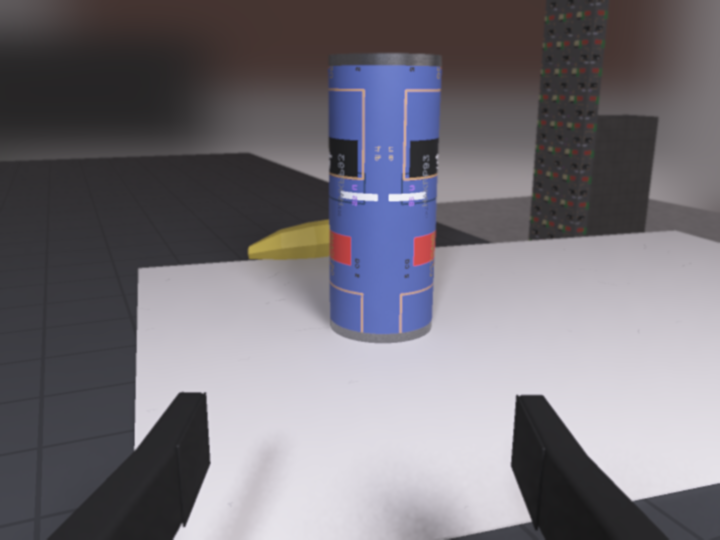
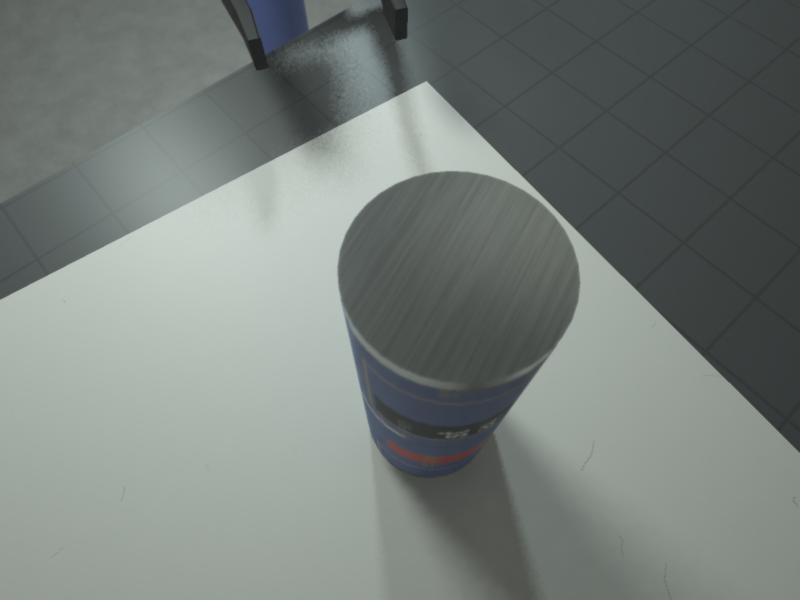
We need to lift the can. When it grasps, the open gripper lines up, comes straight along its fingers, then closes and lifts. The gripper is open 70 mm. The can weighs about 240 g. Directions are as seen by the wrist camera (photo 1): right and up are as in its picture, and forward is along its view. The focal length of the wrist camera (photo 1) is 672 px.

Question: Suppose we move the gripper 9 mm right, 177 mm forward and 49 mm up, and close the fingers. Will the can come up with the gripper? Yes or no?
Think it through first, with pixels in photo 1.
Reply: Open fingertips: (308, 244) and (450, 245)
Their height above the table: 45 mm
Way in: clear.
The fingers overlap it by 19 mm from their tips.
Width at the pads: 49 mm
Once gripped, the pads press on it about 20° from head-on.
Weight: about 240 g
Center of mass: (382, 197)
The pads can hold that.
Answer: Yes
